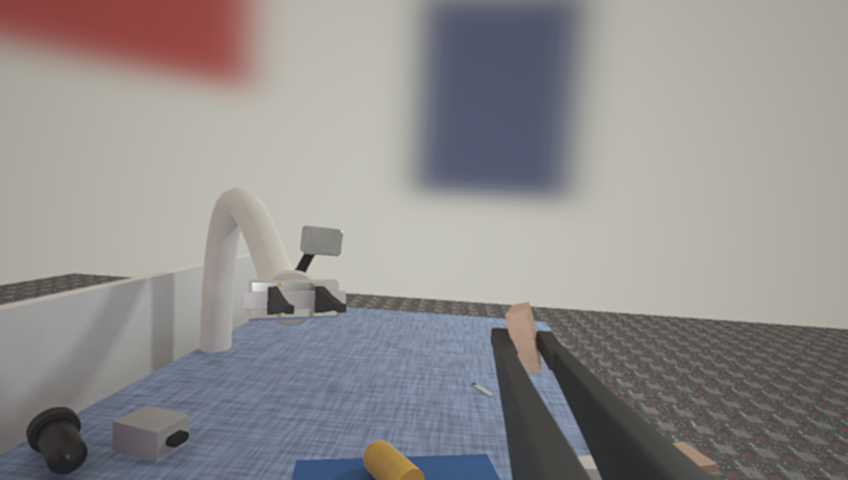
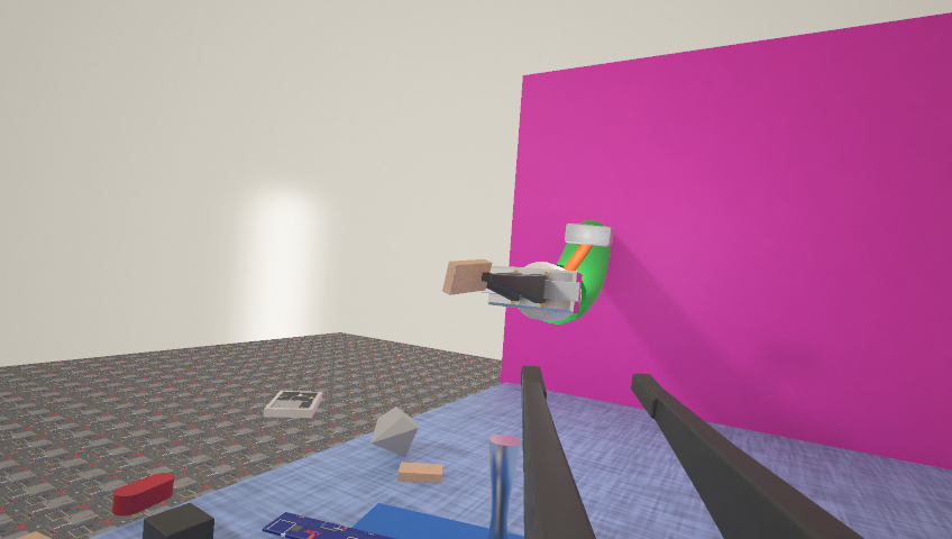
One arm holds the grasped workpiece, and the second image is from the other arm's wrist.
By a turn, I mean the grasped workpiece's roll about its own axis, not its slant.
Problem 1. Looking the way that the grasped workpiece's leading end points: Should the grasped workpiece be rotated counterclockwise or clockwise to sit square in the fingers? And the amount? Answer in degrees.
16° clockwise
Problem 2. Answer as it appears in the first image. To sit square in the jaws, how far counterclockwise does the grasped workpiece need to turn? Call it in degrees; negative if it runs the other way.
-16
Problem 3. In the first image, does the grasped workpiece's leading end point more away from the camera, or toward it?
Away
